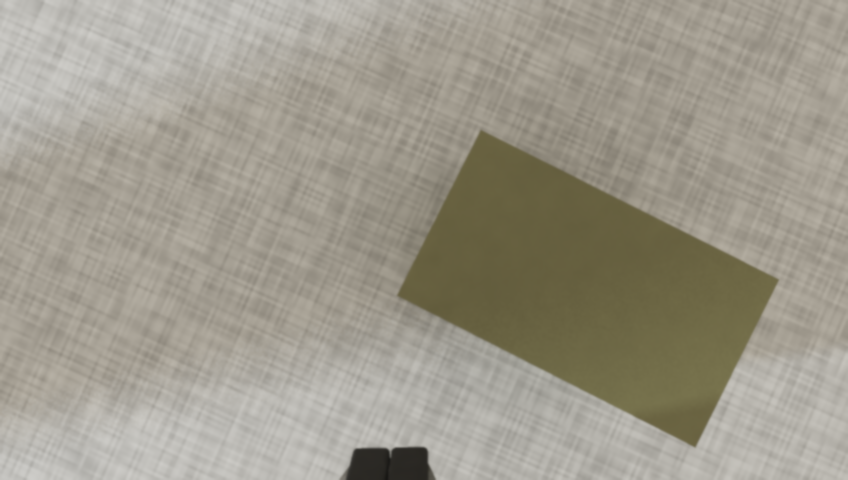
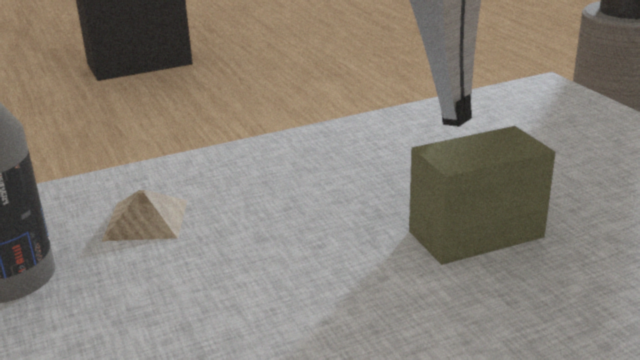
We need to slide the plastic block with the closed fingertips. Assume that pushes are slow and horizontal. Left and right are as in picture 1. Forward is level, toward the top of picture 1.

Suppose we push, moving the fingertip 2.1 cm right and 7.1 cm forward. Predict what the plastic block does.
It slides, and turns clockwise by about 50° (seen from above).

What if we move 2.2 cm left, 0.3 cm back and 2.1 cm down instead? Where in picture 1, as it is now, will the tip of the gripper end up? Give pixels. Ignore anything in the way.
[312, 453]

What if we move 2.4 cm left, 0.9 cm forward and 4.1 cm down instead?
[319, 386]
